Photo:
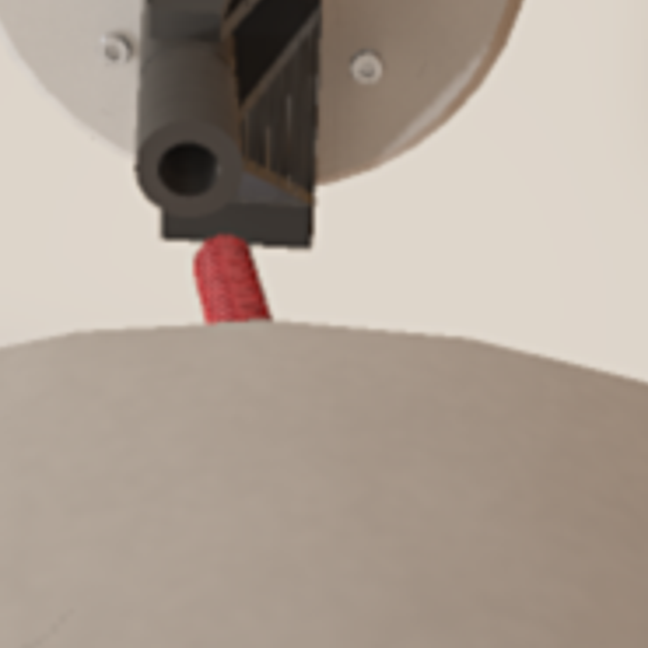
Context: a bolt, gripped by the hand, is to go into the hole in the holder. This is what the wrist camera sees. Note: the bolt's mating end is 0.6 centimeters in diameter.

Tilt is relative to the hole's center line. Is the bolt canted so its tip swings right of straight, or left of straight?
Left

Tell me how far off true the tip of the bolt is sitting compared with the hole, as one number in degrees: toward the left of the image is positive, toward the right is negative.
7°

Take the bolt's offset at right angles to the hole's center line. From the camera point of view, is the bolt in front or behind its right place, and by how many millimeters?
Behind, 1.5 mm

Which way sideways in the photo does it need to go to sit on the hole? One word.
left

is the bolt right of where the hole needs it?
yes

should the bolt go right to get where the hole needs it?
no
